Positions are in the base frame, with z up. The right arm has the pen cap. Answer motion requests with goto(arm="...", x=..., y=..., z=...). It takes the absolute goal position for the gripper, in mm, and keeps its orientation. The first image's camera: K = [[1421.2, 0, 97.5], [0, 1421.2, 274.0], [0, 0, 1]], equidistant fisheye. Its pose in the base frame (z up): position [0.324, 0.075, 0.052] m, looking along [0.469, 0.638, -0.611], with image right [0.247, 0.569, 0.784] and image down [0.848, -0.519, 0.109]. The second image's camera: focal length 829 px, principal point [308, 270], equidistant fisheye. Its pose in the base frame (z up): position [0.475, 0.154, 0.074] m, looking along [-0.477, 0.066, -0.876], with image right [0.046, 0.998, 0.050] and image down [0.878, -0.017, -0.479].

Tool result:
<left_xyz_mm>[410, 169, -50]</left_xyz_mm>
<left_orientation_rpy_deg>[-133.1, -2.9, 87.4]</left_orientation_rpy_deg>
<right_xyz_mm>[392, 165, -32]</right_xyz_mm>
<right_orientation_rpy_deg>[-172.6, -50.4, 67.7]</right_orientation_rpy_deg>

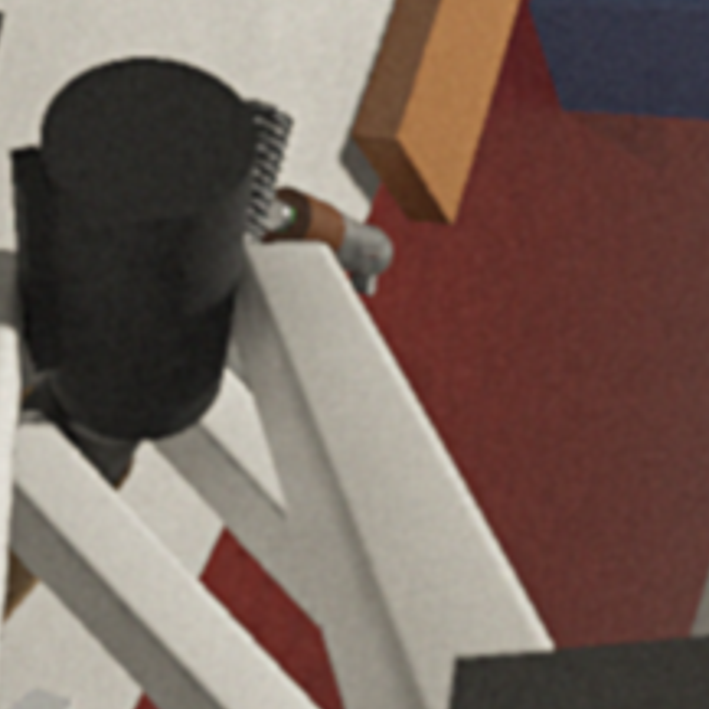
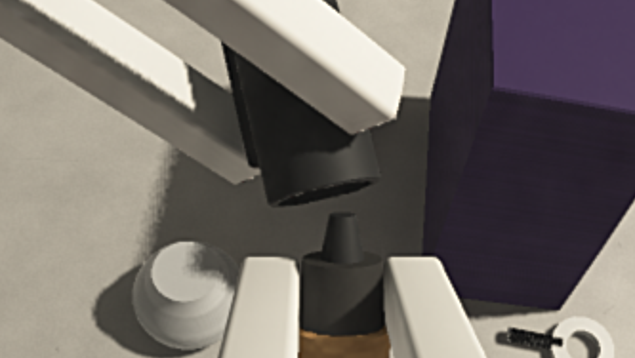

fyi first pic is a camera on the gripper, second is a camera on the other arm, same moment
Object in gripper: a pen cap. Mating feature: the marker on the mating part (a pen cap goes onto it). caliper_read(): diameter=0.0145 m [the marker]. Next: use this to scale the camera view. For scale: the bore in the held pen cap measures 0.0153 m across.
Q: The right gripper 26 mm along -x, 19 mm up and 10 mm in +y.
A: goto(arm="right", x=366, y=175, z=-13)
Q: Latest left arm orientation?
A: [-133.1, -2.9, 87.4]
